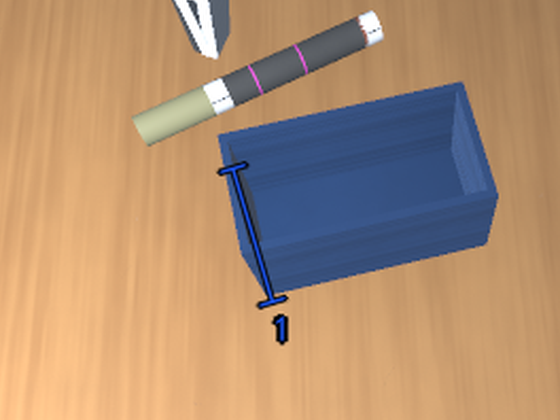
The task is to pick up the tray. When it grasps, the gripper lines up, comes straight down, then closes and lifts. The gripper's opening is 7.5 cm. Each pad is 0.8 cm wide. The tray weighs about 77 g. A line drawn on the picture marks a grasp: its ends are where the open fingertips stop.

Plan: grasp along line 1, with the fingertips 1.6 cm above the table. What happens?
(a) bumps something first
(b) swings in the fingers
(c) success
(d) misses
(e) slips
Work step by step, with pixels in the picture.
Open fingertips: (232, 168) and (272, 301)
Way in: clear.
The fingers overlap it by 3.5 cm from their tips.
Width at the pads: 6.0 cm
Once gripped, the pads press on it head-on.
Weight: about 77 g
Center of mass: (361, 198), 5.6 cm horizontally from the middle of where it's gripped
The pads can hold that.
Answer: c
